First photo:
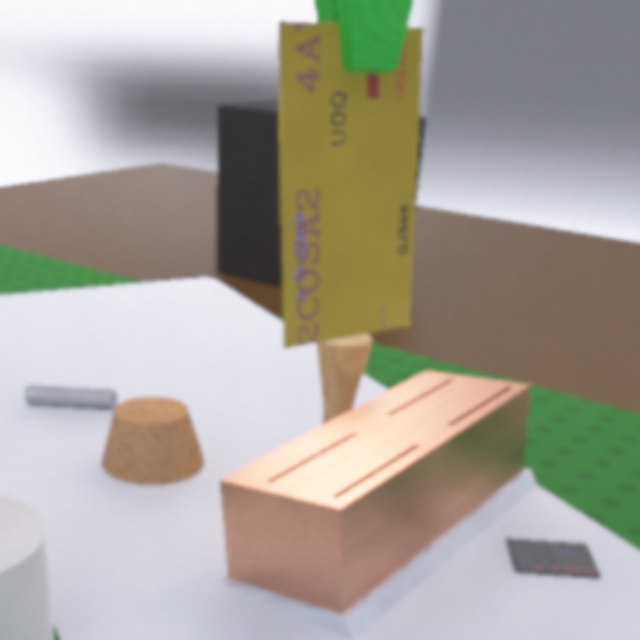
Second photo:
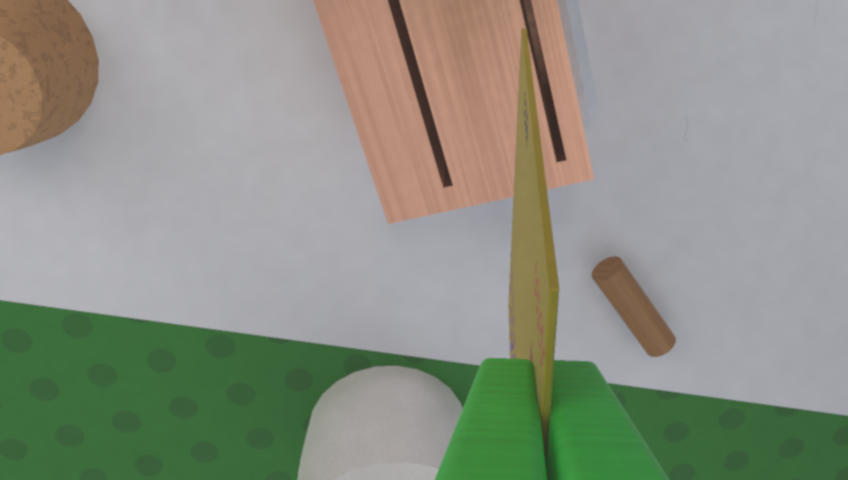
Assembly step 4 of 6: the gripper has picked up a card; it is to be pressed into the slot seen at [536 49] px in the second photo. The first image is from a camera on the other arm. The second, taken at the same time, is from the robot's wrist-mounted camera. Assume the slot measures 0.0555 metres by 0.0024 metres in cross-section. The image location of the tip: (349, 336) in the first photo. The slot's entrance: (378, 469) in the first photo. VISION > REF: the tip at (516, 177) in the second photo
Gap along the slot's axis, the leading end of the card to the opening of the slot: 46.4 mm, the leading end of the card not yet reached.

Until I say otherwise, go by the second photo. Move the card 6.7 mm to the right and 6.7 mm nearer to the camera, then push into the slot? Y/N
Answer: No. Swing the card's back end 3° further from the camera, pivoting on its tip. Roll it 15° anticlockwise, as seen from its back end. Then make that move, and slide it straight in.
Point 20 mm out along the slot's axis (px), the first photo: (378, 413)
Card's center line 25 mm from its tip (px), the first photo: (350, 254)
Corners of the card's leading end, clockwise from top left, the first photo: (286, 348), (405, 325), (406, 326), (288, 348)
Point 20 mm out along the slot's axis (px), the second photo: (541, 83)
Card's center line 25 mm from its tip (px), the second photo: (520, 241)
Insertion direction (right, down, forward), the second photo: [0.05, -0.51, 0.86]
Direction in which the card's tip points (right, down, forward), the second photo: [0.06, -0.46, 0.89]
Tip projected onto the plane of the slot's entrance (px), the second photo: (509, 82)
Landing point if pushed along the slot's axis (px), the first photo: (351, 471)
